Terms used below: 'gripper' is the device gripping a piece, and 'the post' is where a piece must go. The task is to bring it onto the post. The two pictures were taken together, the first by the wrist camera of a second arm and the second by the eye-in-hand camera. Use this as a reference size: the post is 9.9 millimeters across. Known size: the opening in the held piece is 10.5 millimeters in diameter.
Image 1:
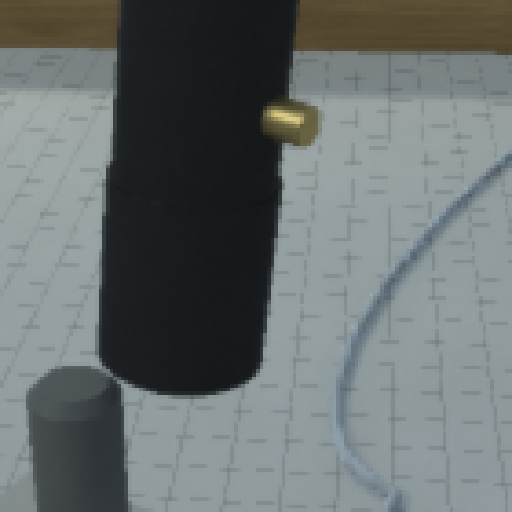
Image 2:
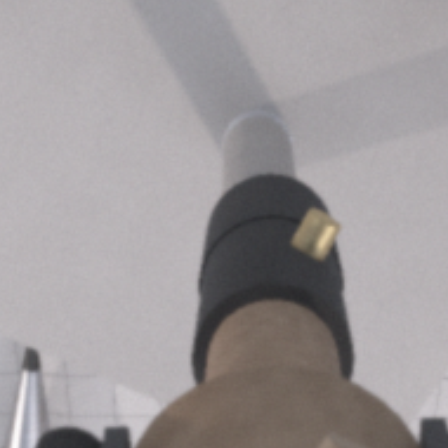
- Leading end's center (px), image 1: [179, 354]
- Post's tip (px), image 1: [73, 383]
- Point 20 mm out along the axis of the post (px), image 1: [59, 202]
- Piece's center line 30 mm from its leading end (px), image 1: [203, 61]
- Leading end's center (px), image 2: [269, 238]
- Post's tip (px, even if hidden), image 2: [267, 304]
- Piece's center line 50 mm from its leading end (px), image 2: [273, 407]
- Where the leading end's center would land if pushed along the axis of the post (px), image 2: [268, 227]
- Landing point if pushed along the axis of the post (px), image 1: [180, 387]
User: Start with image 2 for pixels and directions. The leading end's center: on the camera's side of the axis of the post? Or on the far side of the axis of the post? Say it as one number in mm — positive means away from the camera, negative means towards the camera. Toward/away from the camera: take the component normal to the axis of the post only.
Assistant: -11
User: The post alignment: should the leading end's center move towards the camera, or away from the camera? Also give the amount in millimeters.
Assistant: Away, 11 mm
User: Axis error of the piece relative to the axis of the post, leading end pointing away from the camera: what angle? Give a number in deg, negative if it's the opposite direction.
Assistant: +6
